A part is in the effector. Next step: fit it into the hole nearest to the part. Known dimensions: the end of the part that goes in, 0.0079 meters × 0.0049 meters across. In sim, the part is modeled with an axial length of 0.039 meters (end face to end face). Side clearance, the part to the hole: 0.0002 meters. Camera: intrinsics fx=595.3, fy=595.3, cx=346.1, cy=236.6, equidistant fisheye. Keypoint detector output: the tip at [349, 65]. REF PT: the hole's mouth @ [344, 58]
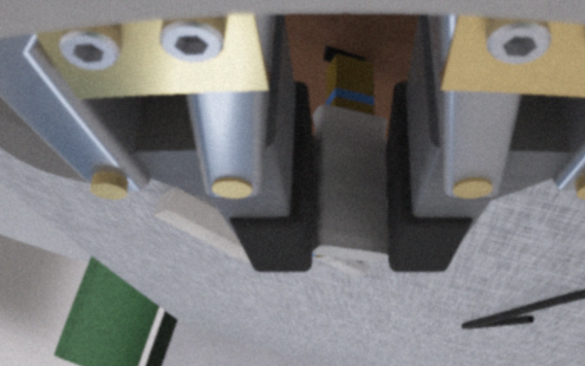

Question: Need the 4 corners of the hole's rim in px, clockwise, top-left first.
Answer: [325, 44], [366, 57], [362, 72], [322, 60]

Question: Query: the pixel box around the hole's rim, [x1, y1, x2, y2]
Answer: [322, 44, 366, 72]

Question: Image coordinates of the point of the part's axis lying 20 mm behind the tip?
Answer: [350, 153]

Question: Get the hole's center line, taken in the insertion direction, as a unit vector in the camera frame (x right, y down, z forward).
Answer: [0.28, -0.90, 0.33]

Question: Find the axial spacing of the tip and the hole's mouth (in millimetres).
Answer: 1

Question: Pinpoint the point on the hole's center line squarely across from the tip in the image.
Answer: [342, 63]

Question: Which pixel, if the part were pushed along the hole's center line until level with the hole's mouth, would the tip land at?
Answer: [351, 59]

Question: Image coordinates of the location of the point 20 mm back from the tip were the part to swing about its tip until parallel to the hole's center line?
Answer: [319, 149]

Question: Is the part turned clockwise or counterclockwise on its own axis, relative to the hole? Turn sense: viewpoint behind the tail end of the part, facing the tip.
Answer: clockwise

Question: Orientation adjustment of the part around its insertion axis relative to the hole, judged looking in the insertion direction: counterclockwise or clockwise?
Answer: counterclockwise

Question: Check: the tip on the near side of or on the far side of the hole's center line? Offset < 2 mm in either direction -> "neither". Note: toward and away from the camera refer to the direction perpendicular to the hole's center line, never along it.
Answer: neither

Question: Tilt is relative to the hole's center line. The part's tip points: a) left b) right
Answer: a

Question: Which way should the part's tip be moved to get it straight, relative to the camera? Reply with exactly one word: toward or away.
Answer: toward

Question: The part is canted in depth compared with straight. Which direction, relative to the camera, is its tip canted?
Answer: Away from the camera

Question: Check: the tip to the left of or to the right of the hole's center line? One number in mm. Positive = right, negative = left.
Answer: 2

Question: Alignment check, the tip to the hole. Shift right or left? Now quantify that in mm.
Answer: 2 mm left

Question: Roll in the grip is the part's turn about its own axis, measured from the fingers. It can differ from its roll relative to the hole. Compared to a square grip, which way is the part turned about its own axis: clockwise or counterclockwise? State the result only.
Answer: clockwise

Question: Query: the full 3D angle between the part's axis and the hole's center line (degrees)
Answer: 16.0

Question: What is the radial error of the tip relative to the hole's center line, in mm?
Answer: 2
